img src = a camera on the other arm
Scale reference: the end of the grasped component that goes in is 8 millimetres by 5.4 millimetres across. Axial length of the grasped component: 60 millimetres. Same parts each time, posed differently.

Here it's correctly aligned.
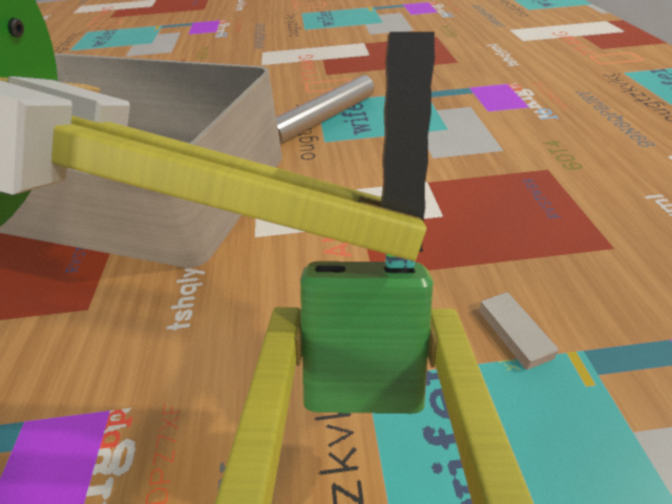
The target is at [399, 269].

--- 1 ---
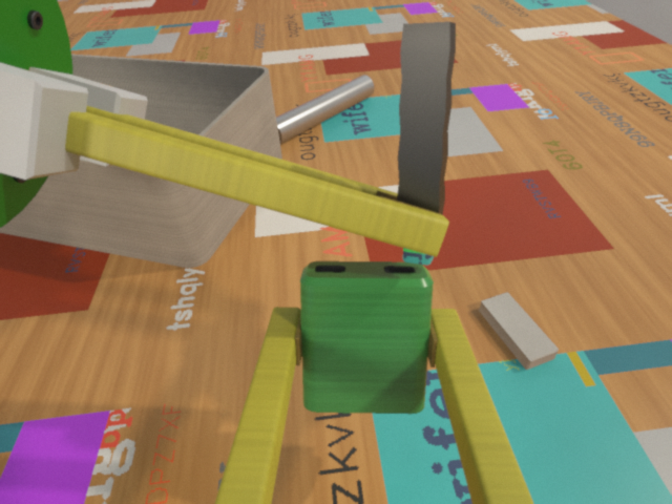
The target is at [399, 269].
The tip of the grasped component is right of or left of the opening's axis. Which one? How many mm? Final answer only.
right, 5.1 mm
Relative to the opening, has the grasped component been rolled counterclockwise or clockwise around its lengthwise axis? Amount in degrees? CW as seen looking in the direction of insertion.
clockwise, 22°
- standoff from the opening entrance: 3.1 mm

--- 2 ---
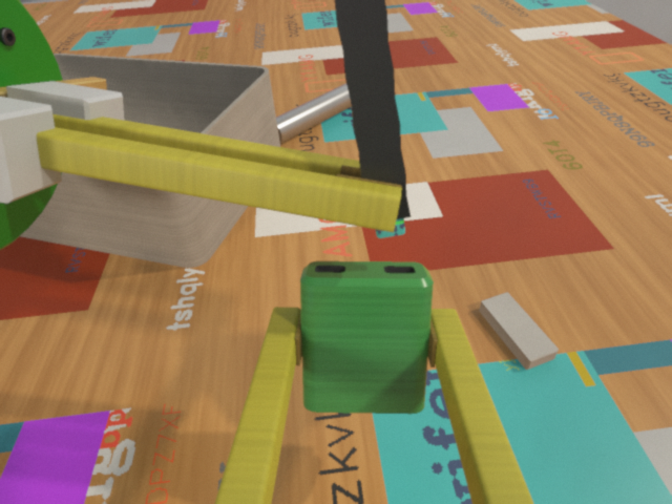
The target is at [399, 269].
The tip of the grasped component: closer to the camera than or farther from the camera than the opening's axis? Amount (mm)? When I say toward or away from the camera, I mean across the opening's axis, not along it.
closer, 1.3 mm
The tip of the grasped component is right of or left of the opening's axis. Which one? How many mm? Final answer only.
left, 2.9 mm
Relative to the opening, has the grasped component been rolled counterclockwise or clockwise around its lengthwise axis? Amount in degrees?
counterclockwise, 1°
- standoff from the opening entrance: 11.0 mm

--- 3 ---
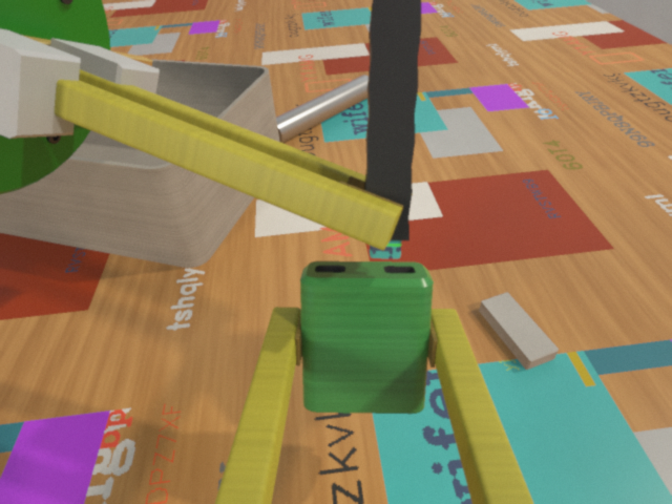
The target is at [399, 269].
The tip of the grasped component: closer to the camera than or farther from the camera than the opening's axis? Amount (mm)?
closer, 10.0 mm
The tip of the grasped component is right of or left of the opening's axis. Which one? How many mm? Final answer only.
left, 4.1 mm
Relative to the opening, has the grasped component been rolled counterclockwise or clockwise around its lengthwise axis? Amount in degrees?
counterclockwise, 1°
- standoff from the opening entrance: 7.2 mm

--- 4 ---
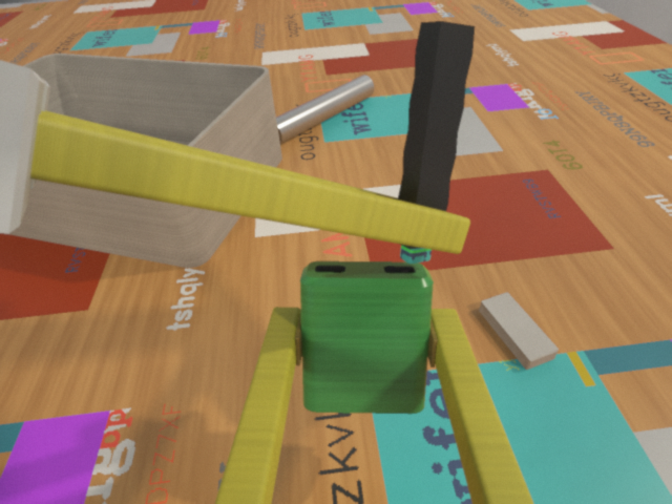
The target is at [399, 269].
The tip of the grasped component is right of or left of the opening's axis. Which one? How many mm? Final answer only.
right, 4.2 mm
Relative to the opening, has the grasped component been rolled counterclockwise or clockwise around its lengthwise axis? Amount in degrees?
counterclockwise, 32°
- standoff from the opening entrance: 3.2 mm

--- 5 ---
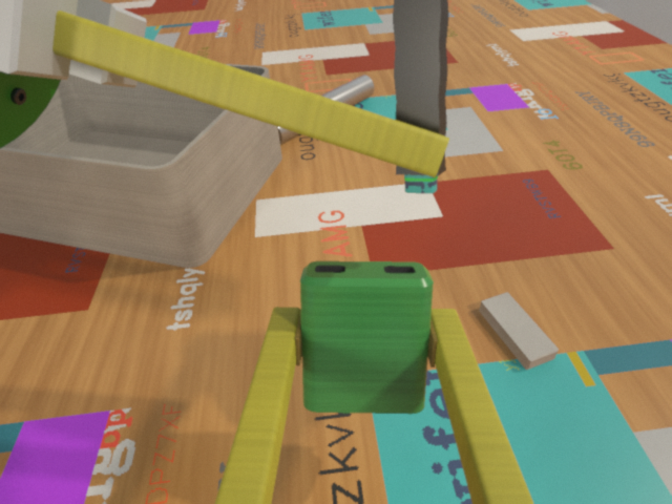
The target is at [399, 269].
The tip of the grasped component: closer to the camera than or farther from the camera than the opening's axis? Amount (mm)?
closer, 0.8 mm
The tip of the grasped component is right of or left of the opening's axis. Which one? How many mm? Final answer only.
right, 4.8 mm
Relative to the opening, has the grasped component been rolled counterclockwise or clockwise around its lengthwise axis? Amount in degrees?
clockwise, 25°
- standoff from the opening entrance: 22.8 mm

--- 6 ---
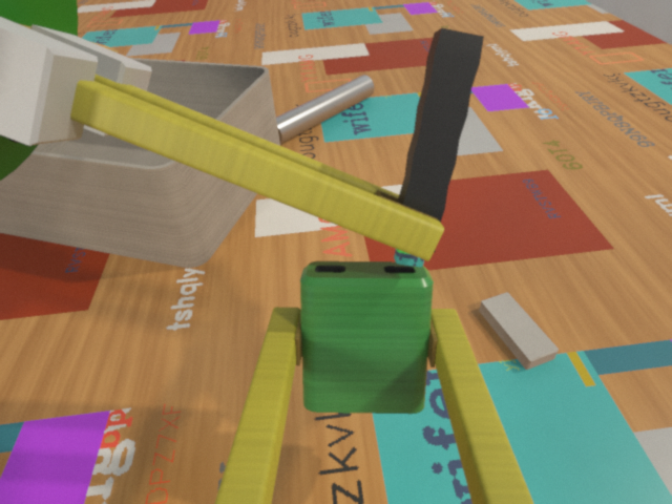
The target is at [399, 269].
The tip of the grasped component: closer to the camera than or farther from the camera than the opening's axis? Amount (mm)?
closer, 0.1 mm
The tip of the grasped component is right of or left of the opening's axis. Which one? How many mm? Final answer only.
right, 2.3 mm
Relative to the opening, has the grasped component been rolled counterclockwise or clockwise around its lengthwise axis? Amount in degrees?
counterclockwise, 4°
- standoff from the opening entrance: 2.3 mm
